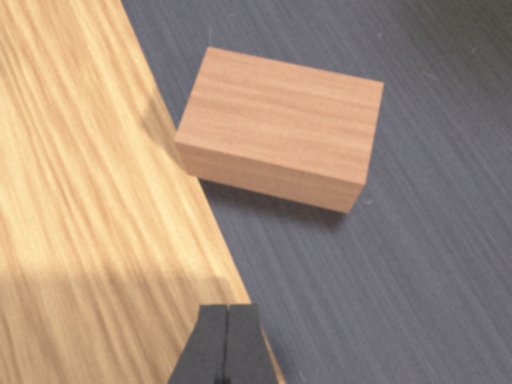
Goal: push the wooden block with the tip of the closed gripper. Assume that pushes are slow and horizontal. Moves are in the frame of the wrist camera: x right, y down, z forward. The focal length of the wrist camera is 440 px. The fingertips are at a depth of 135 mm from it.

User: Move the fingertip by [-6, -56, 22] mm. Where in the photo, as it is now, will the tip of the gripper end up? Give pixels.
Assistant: [214, 137]

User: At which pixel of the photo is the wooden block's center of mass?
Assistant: [279, 131]

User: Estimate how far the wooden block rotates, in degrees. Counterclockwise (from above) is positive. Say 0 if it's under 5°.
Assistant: -23

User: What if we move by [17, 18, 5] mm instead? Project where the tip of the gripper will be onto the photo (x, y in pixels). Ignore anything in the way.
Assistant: [282, 363]
